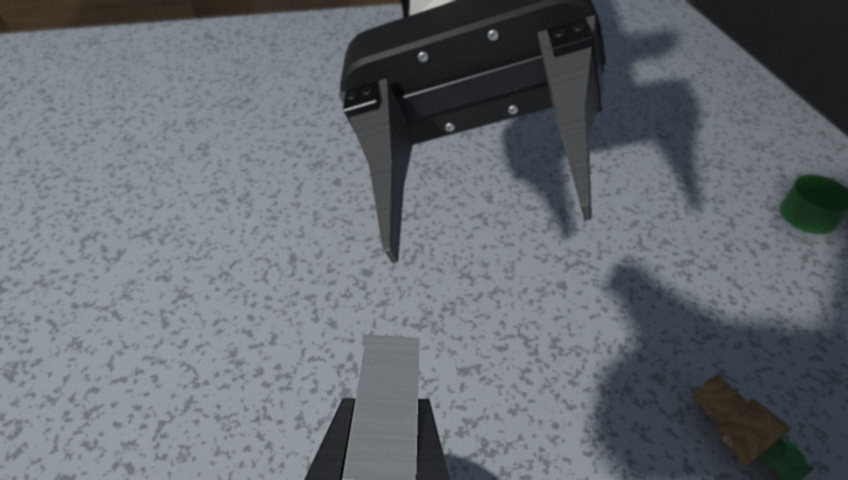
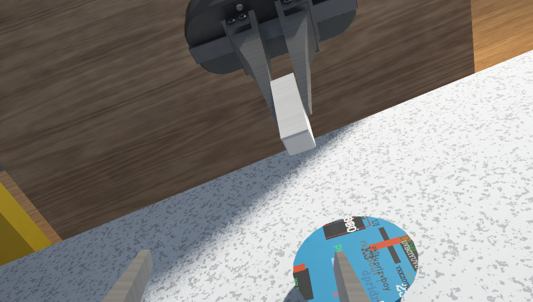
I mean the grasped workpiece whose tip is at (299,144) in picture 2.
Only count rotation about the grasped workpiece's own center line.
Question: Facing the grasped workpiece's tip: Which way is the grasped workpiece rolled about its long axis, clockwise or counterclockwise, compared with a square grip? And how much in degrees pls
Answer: 4° counterclockwise
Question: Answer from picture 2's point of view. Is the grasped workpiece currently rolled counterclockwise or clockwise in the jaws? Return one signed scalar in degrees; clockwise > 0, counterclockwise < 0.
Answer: -4
